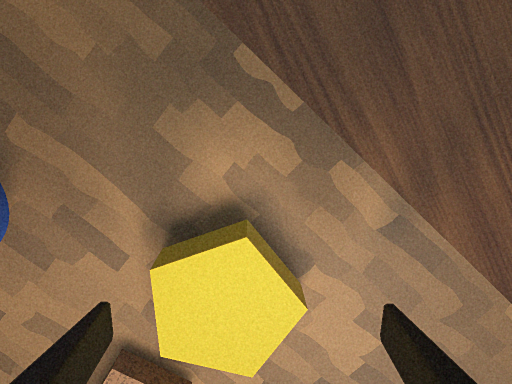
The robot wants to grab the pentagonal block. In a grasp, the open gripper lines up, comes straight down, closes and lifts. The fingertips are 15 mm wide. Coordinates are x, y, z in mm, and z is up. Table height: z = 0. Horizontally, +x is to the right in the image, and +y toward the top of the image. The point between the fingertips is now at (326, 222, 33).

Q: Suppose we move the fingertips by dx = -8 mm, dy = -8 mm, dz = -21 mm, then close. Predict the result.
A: It's held firmly, and lifts cleanly.

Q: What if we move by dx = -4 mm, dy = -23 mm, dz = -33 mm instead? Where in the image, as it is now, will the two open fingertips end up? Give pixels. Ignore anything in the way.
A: (138, 318) and (342, 320)
